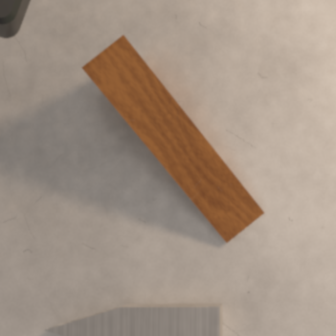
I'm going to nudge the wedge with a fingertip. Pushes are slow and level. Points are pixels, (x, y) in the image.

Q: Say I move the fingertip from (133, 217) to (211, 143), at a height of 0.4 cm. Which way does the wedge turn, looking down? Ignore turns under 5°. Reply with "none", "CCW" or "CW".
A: CCW
